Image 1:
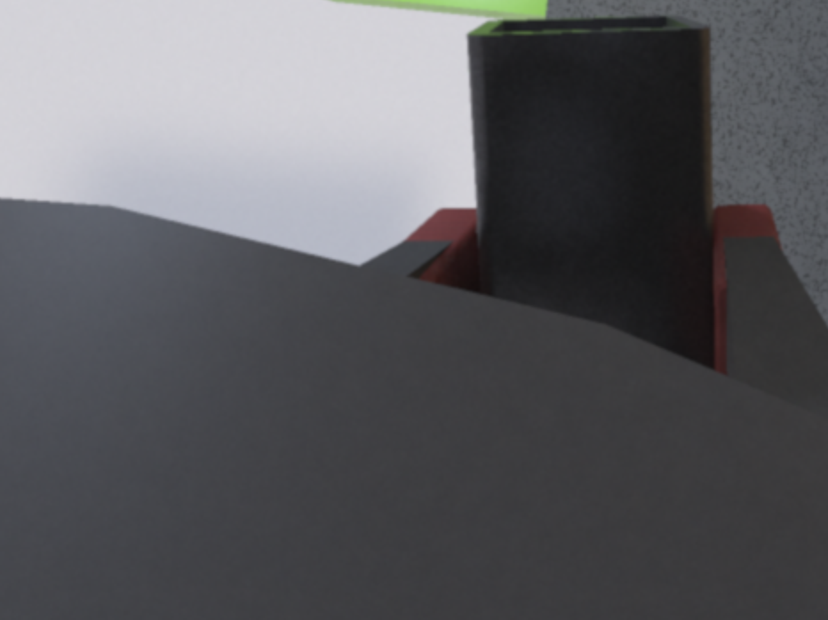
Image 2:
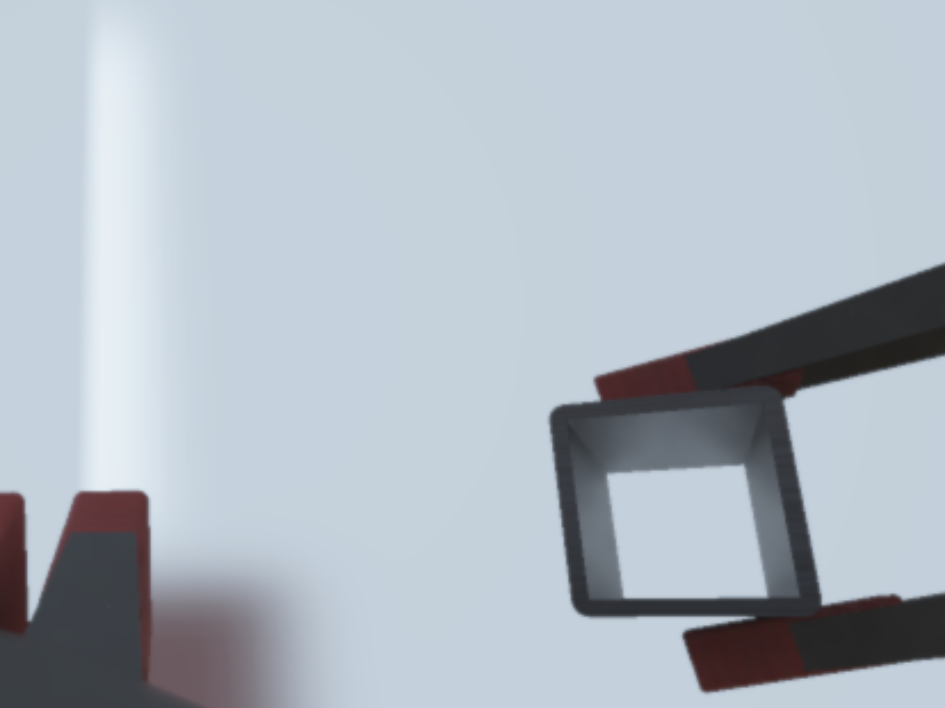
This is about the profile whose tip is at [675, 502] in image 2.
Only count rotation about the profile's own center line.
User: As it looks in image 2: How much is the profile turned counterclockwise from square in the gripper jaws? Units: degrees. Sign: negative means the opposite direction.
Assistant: -10.4
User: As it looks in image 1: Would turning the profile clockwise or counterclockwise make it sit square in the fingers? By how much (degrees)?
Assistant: 10.4° clockwise
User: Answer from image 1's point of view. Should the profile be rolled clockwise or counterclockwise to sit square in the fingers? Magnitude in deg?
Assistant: 10.4° clockwise
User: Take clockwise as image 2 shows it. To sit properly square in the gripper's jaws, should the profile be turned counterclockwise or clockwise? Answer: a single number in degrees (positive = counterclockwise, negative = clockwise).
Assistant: 10.4
